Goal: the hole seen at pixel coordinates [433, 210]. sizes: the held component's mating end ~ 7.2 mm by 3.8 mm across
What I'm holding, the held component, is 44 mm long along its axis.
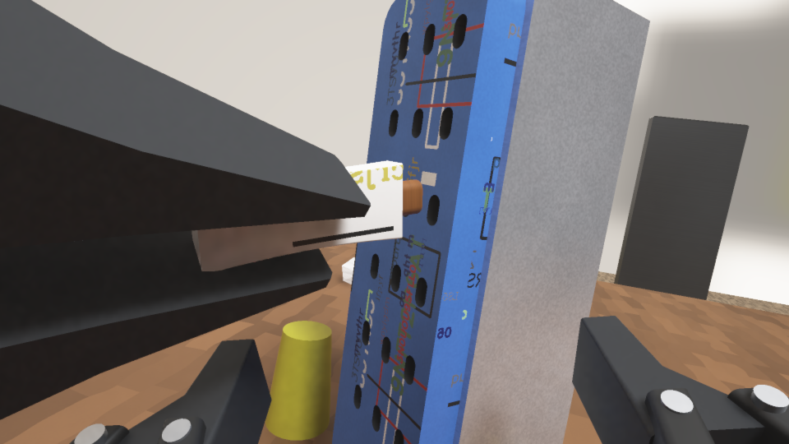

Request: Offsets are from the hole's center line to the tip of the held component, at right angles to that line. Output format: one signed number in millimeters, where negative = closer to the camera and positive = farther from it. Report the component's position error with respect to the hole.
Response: -14.4

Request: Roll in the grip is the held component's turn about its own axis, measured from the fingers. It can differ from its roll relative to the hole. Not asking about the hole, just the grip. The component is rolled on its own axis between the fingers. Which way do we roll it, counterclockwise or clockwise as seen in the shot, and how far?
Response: Clockwise, 30°

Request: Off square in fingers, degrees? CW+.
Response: -30°

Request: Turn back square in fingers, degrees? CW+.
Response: +30°

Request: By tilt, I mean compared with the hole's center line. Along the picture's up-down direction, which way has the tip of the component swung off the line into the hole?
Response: Upward

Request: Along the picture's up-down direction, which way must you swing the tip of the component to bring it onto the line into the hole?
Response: Downward

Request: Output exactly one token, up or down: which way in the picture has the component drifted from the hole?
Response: up

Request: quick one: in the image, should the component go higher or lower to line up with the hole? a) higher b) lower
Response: b

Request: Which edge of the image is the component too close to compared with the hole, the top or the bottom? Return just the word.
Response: top
